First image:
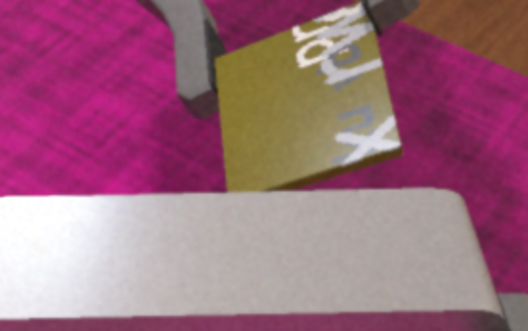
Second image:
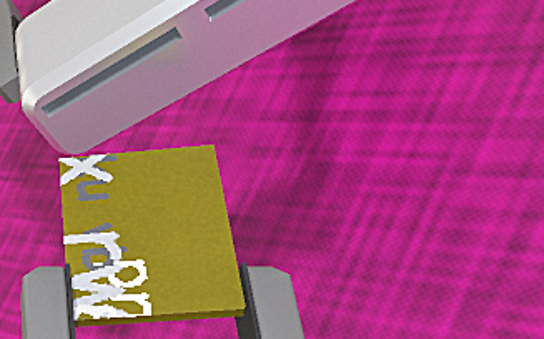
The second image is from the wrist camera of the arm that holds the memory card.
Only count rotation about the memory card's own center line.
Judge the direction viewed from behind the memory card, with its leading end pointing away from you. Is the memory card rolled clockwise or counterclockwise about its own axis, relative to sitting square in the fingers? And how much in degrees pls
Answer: Counterclockwise, 8°
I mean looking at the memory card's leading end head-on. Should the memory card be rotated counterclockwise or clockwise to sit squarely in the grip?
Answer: Counterclockwise
